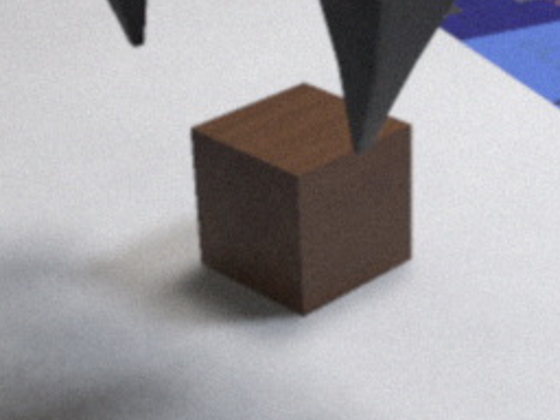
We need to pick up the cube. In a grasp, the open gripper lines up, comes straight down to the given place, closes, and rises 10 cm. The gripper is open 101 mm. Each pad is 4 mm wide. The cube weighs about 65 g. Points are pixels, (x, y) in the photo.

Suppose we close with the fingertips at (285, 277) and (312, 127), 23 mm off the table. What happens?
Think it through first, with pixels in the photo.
Way in: clear.
The fingers overlap it by 25 mm from their tips.
Width at the pads: 67 mm
Once gripped, the pads press on it head-on.
Weight: about 65 g
Center of mass: (304, 195), 3 mm horizontally from the middle of where it's gripped
The pads can hold that.
Answer: It's held firmly, and lifts cleanly.
